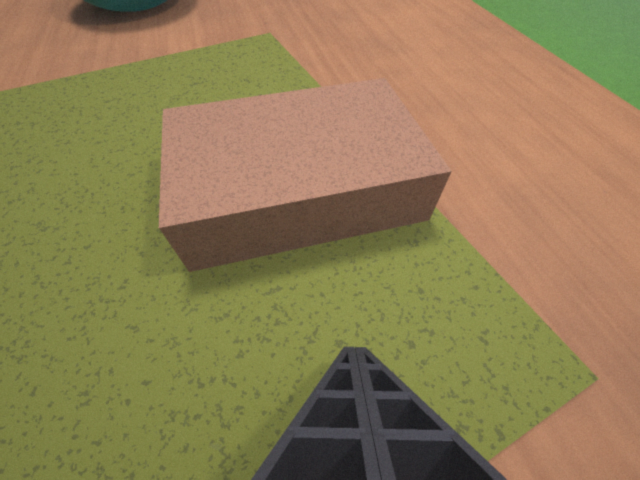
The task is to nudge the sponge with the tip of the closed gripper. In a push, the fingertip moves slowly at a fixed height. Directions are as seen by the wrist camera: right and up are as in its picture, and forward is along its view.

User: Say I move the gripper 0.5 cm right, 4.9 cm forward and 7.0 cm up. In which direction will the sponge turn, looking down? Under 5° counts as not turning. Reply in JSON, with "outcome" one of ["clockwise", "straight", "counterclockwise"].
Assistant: {"outcome": "counterclockwise"}

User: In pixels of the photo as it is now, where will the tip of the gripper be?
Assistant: (354, 169)

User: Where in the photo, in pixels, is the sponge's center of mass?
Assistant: (297, 165)

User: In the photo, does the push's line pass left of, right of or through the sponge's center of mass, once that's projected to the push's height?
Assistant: Right of it
